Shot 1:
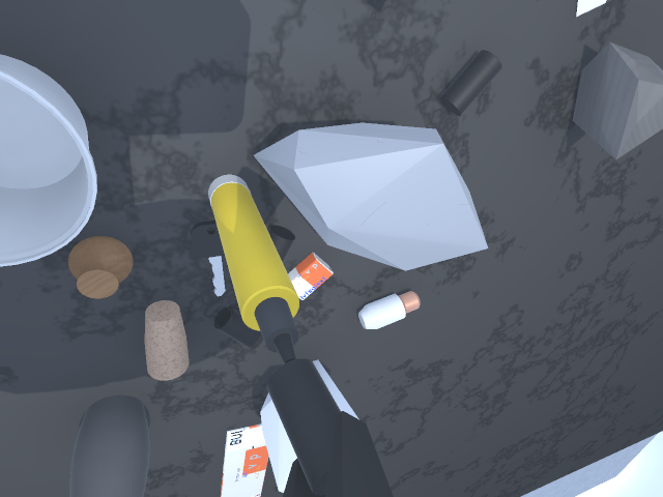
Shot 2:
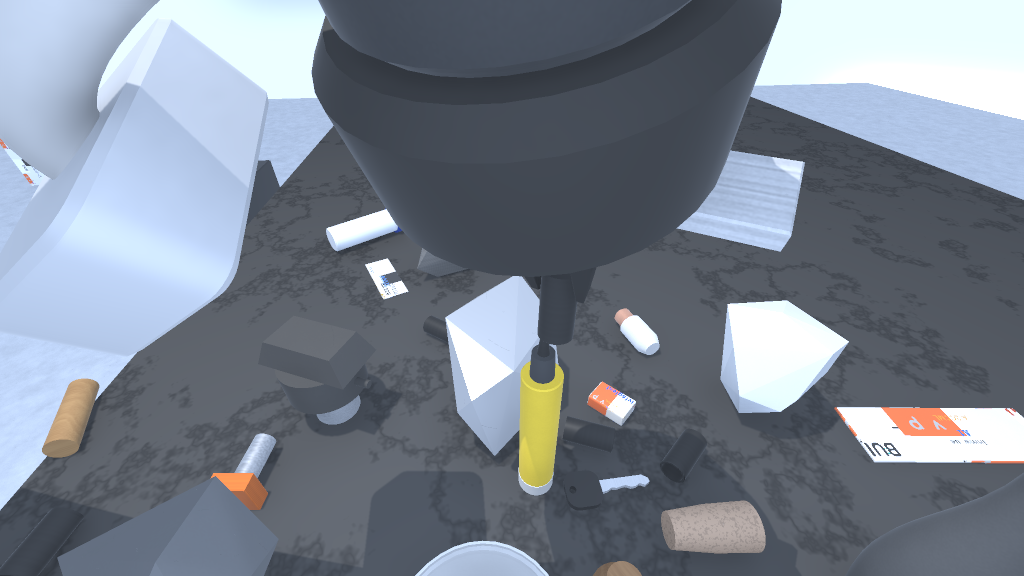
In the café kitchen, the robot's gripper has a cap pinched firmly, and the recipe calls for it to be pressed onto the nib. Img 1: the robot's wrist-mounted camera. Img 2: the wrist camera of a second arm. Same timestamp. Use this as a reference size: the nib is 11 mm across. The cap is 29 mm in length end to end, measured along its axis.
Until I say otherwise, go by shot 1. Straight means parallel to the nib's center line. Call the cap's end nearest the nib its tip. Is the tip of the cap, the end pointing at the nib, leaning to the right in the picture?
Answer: No
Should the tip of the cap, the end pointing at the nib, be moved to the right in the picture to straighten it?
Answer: Yes
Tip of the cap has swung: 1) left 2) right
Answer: 1
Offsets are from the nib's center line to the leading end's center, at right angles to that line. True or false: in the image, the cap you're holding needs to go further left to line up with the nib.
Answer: False
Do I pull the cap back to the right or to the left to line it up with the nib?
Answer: right
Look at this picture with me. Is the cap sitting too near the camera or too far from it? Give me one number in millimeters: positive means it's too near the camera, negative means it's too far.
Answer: -4.0 mm
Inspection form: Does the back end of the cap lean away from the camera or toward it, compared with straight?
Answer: The back end leans 4.1° away from the camera.
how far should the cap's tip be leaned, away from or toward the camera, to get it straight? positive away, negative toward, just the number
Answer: +4.1°
